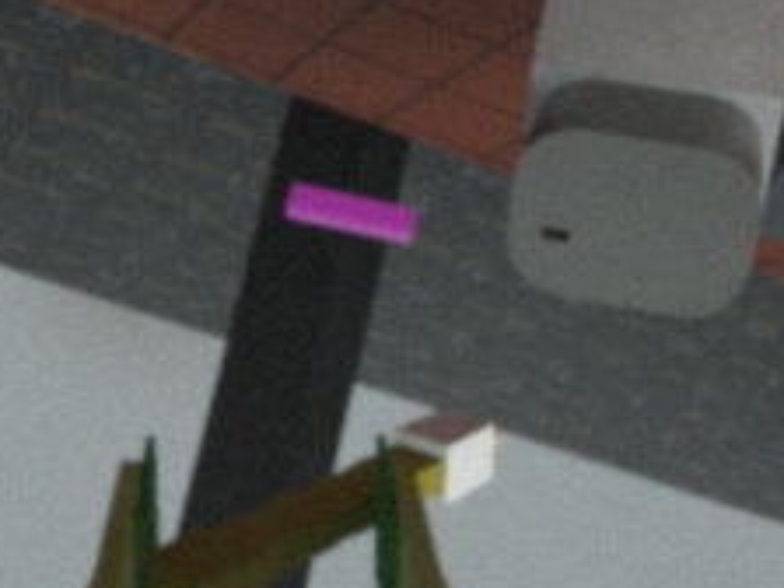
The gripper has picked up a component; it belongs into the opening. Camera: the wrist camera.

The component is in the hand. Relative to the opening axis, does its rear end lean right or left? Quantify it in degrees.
Left, 27°
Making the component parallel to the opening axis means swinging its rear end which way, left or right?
Right
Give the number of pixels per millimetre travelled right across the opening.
6.1
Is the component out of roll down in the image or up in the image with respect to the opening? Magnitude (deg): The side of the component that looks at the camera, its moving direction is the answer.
Can't tell exactly from this view: somewhere between 18° up and 15° down. A closer look or another angle would help.
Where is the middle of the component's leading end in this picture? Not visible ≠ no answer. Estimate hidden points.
(489, 431)
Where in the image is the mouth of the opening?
(554, 234)
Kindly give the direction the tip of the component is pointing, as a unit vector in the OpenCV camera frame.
[0.68, -0.19, 0.71]
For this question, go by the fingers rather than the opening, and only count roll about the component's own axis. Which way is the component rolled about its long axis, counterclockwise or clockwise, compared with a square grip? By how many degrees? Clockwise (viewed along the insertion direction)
Can't tell exactly from this view: somewhere between 24° clockwise and 9° counterclockwise. I'd look again from closer, or from another side.
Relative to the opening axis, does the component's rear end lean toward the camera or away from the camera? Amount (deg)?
Toward, 7°
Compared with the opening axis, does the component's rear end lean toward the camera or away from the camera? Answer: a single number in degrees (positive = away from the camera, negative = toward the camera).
-7
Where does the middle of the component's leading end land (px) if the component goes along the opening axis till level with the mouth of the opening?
(551, 226)
